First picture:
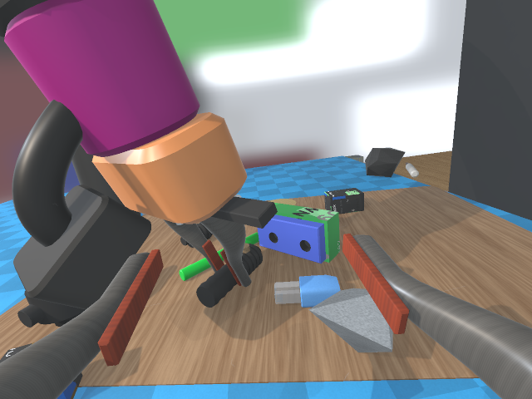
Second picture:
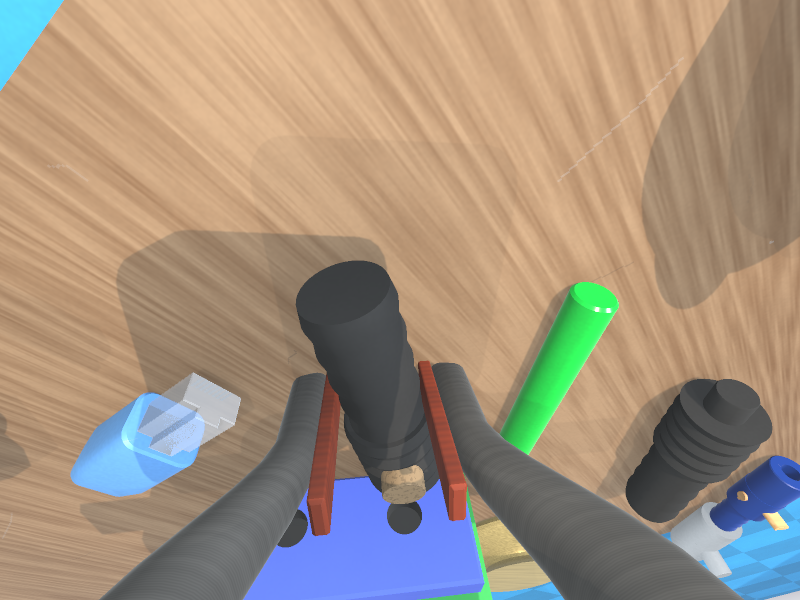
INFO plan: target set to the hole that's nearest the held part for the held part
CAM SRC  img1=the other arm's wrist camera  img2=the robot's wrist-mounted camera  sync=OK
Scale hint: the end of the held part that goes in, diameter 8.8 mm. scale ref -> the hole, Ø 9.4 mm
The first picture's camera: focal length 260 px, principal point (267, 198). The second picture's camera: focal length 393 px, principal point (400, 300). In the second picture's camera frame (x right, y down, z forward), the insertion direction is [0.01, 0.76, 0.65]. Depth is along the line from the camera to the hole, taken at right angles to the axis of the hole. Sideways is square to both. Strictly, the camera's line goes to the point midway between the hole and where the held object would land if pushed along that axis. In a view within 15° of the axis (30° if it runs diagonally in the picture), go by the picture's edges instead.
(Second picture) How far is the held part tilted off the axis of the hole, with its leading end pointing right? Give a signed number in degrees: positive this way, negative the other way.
10.1

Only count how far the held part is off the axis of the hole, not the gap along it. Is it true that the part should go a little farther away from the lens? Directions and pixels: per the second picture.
No

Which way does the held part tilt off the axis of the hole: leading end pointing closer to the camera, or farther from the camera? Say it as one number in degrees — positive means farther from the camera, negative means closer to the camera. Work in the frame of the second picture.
1.5

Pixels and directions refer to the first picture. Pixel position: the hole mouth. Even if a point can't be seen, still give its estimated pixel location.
(273, 237)

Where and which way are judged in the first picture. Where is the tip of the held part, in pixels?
(256, 250)

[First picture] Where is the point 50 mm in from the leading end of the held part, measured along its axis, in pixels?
(214, 289)

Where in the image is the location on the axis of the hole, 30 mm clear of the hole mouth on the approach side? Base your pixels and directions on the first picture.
(248, 254)

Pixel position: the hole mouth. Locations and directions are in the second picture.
(404, 515)

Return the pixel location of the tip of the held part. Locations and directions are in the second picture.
(410, 469)

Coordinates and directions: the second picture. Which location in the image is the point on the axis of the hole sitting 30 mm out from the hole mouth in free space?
(403, 458)

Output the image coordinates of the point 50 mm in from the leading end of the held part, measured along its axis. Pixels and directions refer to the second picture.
(356, 326)

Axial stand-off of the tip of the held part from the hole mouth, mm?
19.0 mm

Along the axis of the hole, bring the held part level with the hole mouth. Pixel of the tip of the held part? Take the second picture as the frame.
(409, 503)

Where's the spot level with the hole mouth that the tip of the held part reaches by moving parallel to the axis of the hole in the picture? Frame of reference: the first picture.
(272, 240)

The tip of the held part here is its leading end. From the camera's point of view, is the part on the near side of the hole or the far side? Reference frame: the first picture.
The far side.

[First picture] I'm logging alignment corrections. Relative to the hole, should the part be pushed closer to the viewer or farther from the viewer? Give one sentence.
It should be pushed closer to the viewer.
